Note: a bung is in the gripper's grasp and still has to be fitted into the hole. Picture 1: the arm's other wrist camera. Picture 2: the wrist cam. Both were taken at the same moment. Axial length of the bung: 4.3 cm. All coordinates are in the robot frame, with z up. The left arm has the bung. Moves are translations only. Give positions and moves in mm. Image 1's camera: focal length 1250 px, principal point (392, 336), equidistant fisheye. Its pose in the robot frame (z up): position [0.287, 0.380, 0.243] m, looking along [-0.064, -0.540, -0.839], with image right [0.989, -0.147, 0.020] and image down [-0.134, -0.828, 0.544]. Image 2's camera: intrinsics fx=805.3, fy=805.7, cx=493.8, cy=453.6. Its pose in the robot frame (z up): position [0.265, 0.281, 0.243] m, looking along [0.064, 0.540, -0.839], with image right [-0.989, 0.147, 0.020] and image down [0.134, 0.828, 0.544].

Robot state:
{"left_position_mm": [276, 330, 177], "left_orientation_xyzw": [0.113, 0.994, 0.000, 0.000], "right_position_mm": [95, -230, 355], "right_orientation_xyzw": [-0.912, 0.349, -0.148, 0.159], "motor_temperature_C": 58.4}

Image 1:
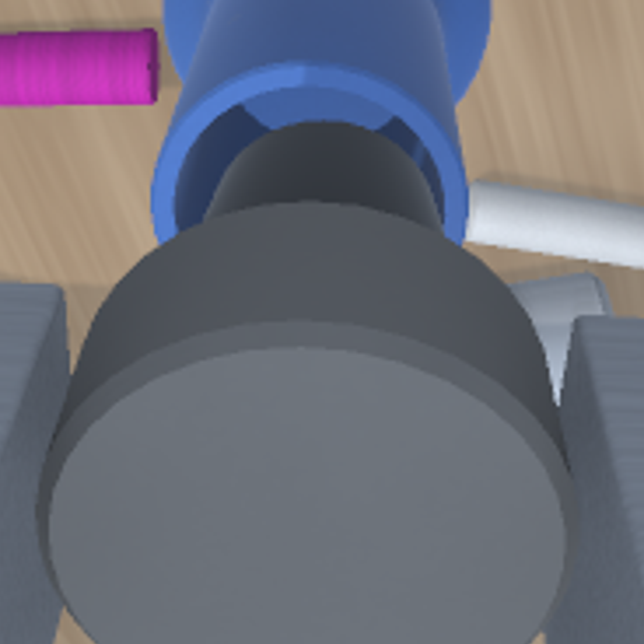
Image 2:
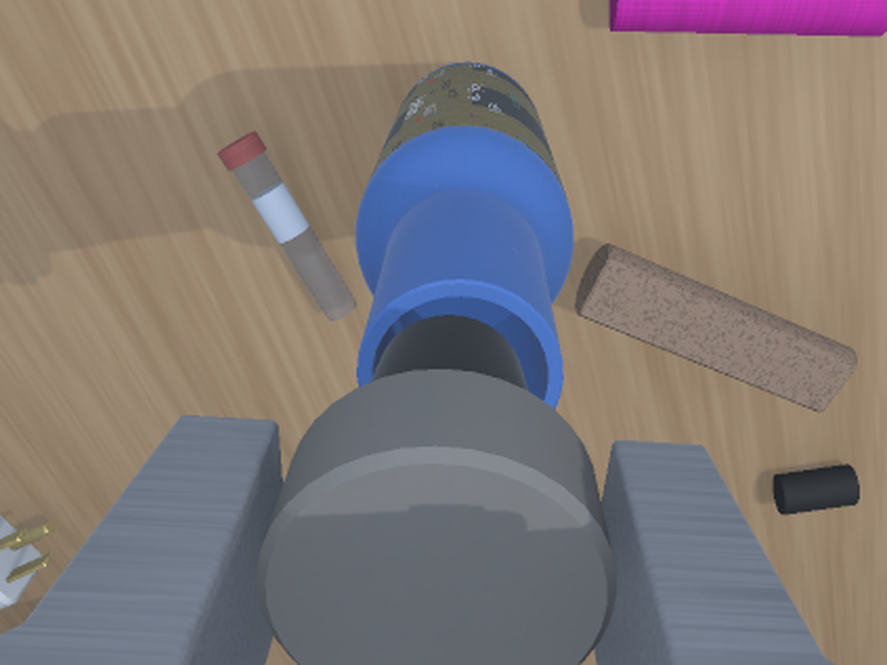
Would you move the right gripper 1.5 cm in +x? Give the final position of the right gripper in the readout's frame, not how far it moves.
[110, -230, 355]

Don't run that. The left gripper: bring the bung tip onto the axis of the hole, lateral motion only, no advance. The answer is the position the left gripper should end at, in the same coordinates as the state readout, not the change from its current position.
[275, 330, 177]
